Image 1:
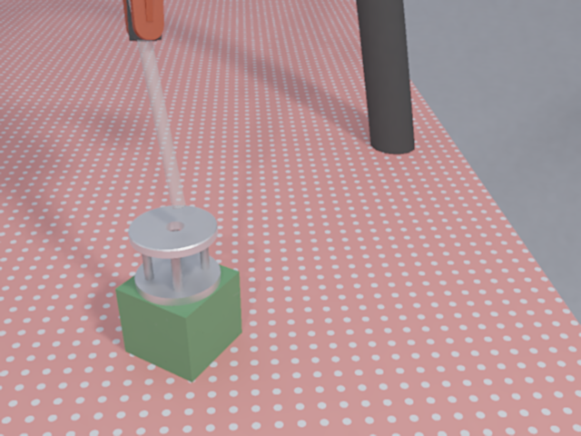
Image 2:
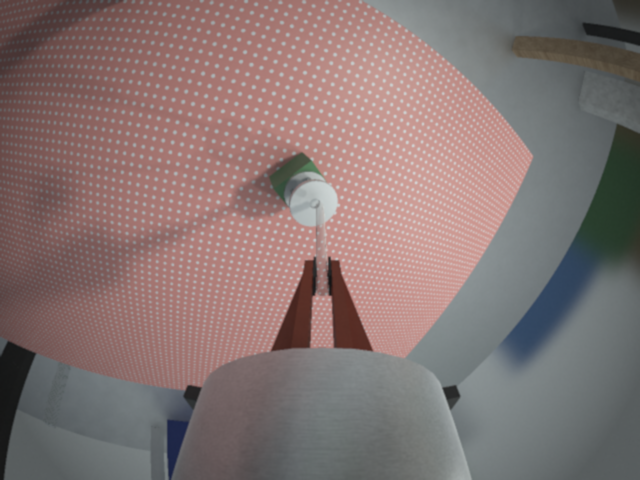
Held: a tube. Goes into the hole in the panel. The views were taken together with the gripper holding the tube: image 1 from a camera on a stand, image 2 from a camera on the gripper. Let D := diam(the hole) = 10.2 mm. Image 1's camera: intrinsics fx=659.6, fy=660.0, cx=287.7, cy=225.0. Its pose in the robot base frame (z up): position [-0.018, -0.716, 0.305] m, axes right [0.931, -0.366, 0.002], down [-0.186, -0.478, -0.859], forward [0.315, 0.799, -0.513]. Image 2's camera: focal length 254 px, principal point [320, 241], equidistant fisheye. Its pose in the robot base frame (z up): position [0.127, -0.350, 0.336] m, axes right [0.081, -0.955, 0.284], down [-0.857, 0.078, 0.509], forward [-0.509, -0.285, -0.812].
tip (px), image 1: [178, 206]
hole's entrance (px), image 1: [174, 226]
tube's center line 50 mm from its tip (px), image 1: [159, 111]
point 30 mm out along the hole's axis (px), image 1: [169, 175]
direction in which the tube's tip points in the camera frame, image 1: [0.15, 0.94, 0.30]
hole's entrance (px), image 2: [314, 203]
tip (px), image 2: [319, 205]
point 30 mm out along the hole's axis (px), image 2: [324, 217]
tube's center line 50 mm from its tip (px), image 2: [320, 236]
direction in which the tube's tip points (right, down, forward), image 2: [-0.02, -0.56, 0.83]
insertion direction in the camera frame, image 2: [-0.28, -0.51, 0.81]
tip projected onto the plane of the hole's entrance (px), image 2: [316, 200]
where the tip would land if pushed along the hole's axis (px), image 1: [180, 226]

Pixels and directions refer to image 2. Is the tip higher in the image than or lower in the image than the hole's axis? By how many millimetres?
higher, 2.8 mm

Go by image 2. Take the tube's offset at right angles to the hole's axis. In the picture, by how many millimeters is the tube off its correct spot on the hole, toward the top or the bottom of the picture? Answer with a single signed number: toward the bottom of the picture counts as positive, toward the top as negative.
-2.8 mm

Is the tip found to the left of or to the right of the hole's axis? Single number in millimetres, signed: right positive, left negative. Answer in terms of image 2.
1.2

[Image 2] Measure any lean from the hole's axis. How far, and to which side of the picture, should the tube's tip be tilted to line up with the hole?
16° to the left

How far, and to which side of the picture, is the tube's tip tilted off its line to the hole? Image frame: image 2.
16° to the right

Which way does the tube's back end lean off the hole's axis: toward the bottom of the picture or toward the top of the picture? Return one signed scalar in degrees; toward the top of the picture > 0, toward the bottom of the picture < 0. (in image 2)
-2
